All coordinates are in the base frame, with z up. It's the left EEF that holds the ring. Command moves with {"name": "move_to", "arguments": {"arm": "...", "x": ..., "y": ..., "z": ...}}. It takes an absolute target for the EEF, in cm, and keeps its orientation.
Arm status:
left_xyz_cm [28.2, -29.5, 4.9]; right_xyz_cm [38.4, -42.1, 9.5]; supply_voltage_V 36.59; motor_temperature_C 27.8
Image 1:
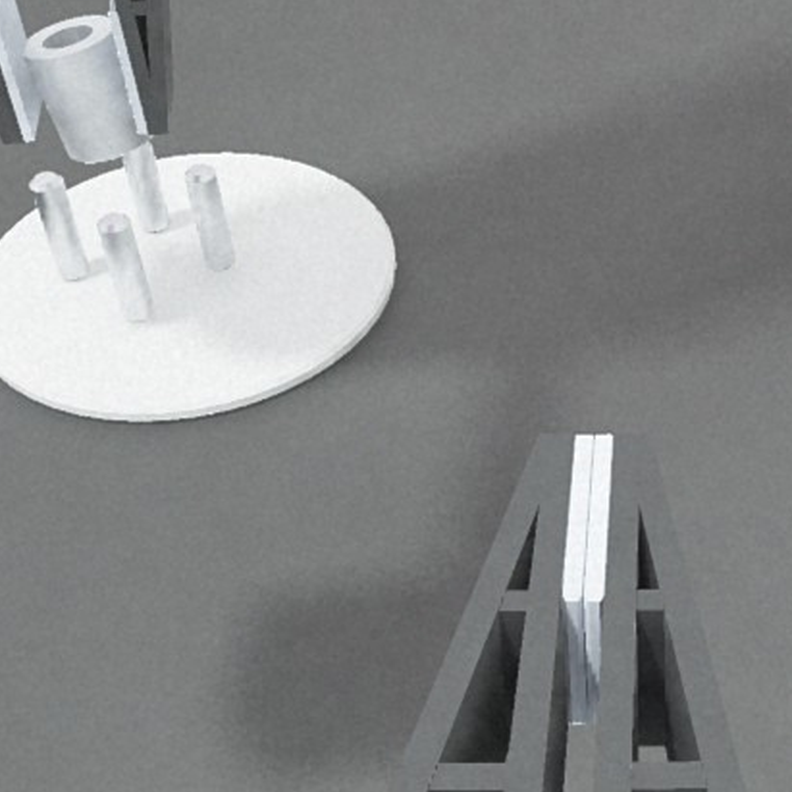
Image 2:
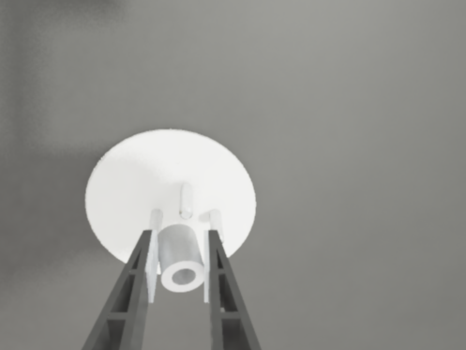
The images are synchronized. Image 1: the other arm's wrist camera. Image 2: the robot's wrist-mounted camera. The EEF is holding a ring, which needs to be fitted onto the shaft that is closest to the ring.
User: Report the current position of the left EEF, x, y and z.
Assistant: [28.2, -29.5, 4.9]

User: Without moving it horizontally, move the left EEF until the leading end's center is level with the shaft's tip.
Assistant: {"name": "move_to", "arguments": {"arm": "left", "x": 28.2, "y": -29.5, "z": 3.3}}
